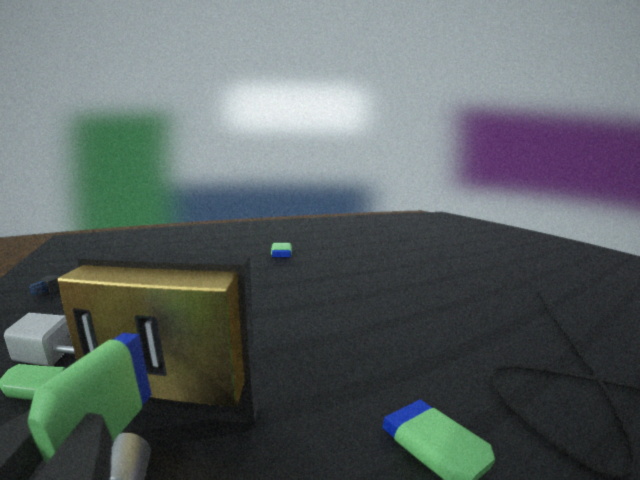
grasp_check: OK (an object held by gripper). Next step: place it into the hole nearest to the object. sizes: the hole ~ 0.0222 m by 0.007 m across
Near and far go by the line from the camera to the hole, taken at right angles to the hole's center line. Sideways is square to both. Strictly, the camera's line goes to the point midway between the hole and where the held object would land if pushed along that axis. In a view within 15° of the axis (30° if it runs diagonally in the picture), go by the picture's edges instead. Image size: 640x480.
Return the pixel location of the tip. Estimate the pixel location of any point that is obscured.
(137, 364)

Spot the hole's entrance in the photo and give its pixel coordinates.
(150, 346)

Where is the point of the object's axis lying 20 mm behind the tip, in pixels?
(104, 394)

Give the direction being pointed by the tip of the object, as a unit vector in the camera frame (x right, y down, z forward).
[0.03, -0.11, 0.99]

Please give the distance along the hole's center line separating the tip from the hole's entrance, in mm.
11.7

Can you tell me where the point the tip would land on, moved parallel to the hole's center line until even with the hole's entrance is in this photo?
(150, 347)

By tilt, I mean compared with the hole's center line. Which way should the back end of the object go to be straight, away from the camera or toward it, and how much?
Away from the camera, 1.9 degrees.

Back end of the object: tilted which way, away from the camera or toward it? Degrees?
Toward the camera, 1.9°

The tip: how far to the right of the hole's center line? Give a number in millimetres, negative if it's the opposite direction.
0.1
